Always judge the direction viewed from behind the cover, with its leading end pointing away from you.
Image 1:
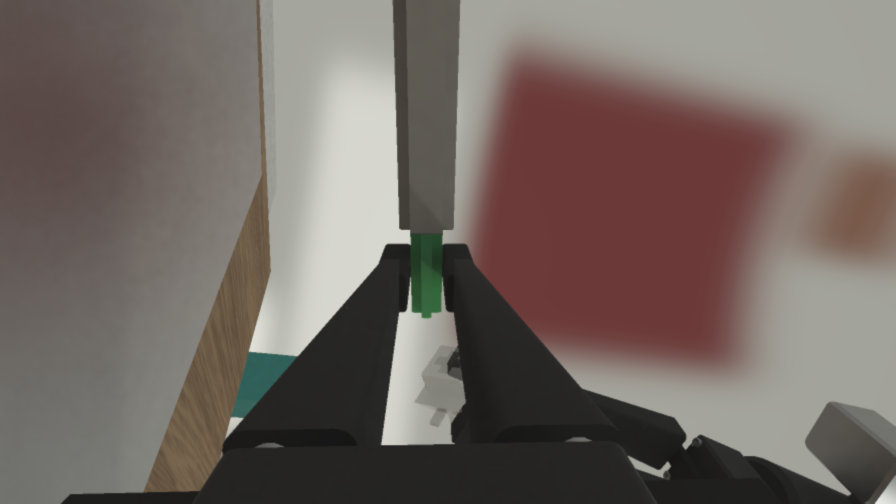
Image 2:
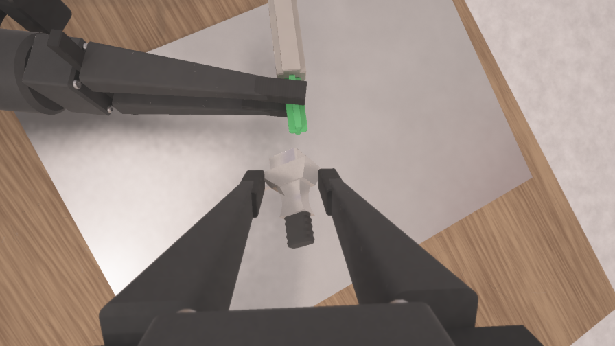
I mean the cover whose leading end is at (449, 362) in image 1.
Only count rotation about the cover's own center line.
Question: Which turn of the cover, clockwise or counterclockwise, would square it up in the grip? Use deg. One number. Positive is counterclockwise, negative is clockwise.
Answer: -30.1
